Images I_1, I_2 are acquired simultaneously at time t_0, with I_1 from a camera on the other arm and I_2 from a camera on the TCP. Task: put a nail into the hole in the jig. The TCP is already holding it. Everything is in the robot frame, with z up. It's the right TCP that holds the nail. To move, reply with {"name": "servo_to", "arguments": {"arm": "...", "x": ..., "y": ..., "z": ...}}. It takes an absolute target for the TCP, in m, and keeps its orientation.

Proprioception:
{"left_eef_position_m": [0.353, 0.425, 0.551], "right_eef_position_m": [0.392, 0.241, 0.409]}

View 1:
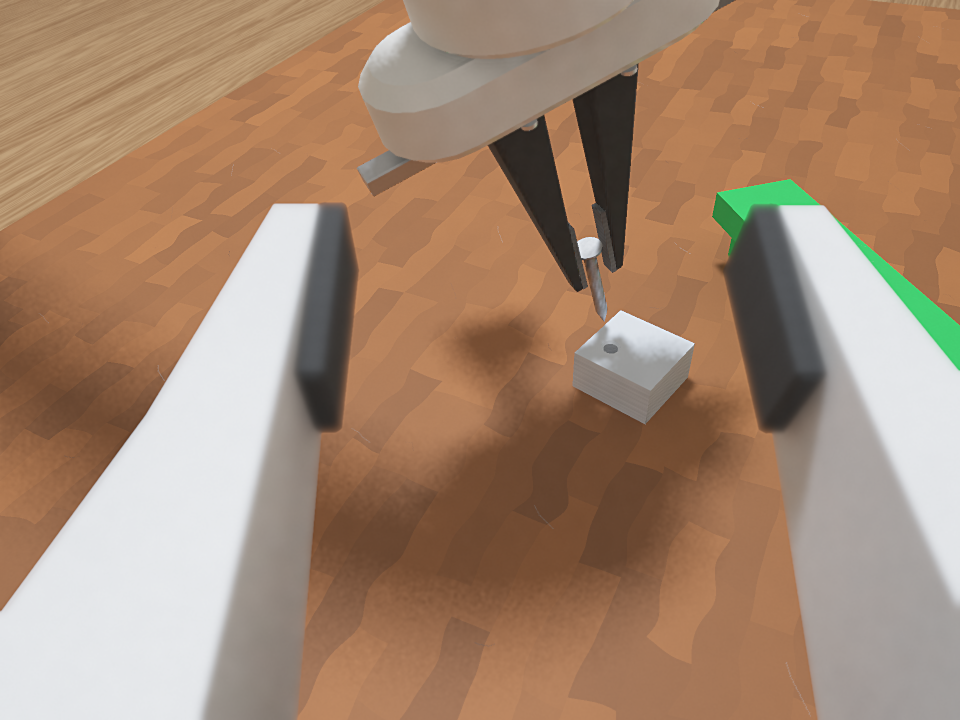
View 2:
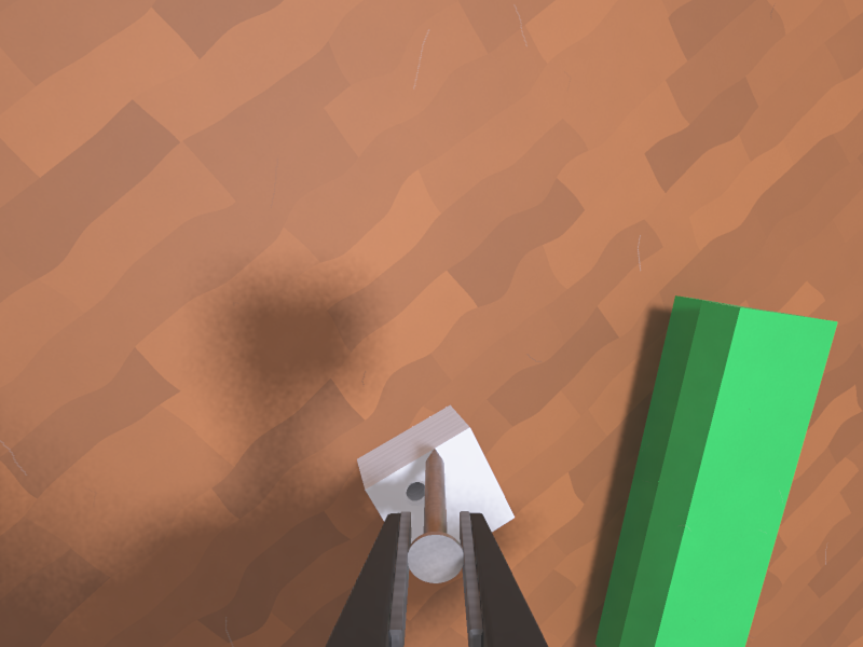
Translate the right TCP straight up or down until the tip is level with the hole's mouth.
{"name": "servo_to", "arguments": {"arm": "right", "x": 0.392, "y": 0.241, "z": 0.407}}
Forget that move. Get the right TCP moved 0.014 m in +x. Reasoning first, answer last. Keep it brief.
Now at [0.392, 0.241, 0.409]
Move by [0.014, 0.000, 0.000]
x: 0.392 + 0.014 = 0.406
y: 0.241 + 0.000 = 0.241
z: 0.409 + 0.000 = 0.409
Answer: {"name": "servo_to", "arguments": {"arm": "right", "x": 0.406, "y": 0.241, "z": 0.409}}
